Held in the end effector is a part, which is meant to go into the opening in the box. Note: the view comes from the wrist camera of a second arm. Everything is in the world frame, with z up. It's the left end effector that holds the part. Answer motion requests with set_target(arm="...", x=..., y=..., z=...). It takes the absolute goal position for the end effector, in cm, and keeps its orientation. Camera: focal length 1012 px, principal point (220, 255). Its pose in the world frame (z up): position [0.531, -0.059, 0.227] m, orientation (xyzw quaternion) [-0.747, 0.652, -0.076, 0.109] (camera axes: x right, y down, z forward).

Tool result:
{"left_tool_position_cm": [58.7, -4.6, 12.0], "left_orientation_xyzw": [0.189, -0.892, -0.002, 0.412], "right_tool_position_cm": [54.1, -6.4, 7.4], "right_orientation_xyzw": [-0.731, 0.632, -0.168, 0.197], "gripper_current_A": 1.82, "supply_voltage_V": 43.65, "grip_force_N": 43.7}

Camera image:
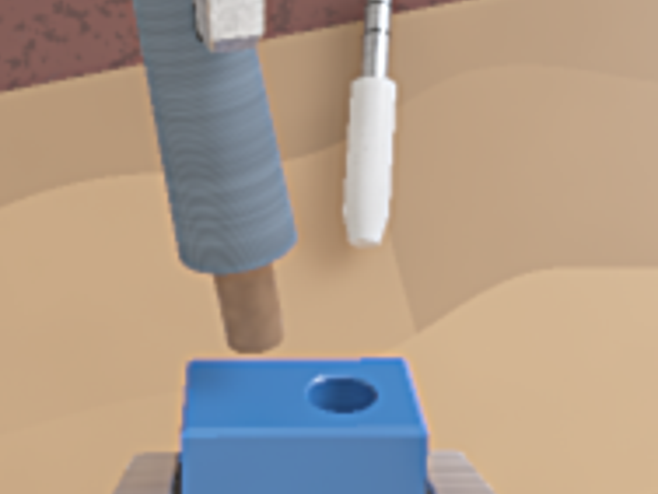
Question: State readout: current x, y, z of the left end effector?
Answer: [58.7, -4.6, 12.0]
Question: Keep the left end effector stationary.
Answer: set_target(arm="left", x=58.7, y=-4.6, z=12.0)
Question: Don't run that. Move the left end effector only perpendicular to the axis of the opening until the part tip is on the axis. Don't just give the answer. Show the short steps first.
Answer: Now at [58.7, -4.6, 12.0]
Move by [-0.1, -1.1, 0.3]
x: 58.7 - 0.1 = 58.6
y: -4.6 - 1.1 = -5.7
z: 12.0 + 0.3 = 12.3
Answer: set_target(arm="left", x=58.6, y=-5.7, z=12.3)
